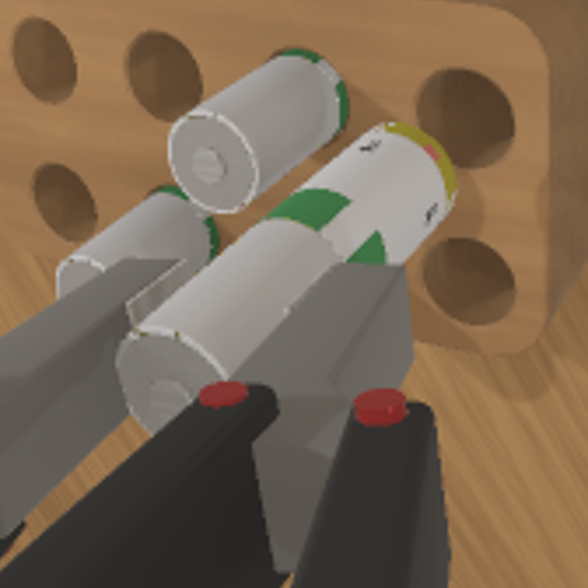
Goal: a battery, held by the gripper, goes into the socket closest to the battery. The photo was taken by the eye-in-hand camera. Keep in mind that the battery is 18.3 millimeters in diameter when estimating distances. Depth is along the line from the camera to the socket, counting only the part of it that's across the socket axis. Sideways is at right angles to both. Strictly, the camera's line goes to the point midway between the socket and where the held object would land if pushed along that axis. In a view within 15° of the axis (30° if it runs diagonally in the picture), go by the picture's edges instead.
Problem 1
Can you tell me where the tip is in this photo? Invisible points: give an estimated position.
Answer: x=404, y=176
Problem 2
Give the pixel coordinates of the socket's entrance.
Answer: x=463, y=121
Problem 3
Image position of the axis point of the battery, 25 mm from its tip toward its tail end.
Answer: x=331, y=245
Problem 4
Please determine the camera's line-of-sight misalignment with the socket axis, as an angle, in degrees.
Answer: 31
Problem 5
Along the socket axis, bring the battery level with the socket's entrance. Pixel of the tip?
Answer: x=462, y=121
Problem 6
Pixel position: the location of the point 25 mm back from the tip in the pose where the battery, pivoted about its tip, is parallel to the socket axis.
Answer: x=331, y=246
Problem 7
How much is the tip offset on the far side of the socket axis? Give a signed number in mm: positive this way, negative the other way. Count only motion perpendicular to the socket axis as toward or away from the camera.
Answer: 0.1
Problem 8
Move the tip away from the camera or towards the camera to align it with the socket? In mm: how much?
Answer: 0.1 mm towards
